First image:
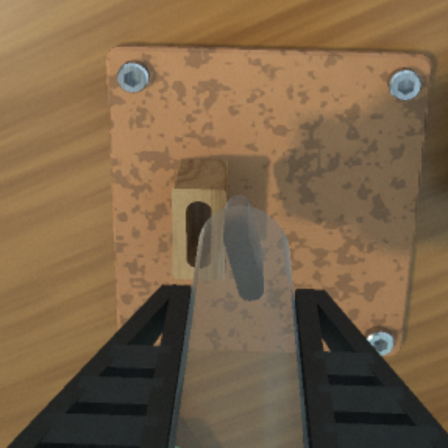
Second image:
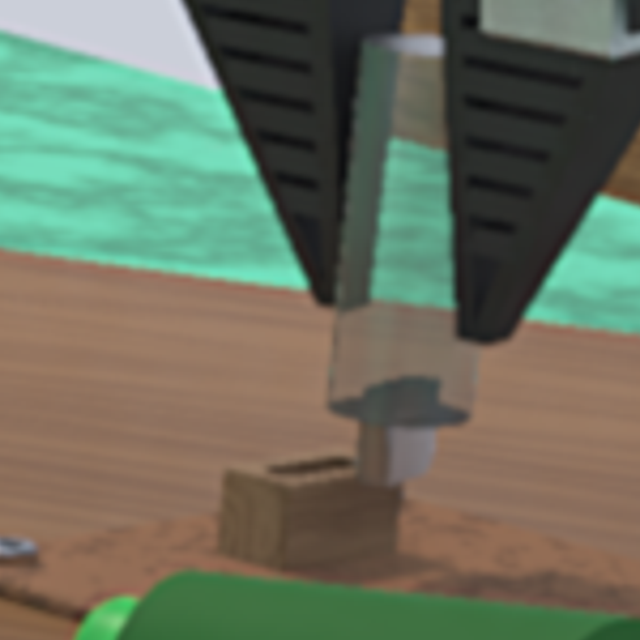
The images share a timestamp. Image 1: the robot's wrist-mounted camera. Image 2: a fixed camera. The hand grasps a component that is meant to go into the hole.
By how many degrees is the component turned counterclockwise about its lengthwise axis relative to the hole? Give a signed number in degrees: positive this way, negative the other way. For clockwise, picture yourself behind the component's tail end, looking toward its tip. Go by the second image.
15
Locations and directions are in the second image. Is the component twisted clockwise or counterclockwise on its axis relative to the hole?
Counterclockwise
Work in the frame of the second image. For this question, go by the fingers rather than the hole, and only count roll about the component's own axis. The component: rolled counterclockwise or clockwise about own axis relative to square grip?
Counterclockwise
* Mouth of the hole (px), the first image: x=198, y=235
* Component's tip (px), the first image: x=244, y=223
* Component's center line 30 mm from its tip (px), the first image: x=240, y=387
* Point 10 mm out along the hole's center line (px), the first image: x=192, y=278
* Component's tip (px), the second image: x=392, y=477
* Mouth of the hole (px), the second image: x=315, y=466
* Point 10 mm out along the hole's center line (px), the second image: x=323, y=375
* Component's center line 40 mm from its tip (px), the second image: x=430, y=109
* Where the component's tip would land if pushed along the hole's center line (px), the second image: x=392, y=479
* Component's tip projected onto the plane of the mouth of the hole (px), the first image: x=244, y=222
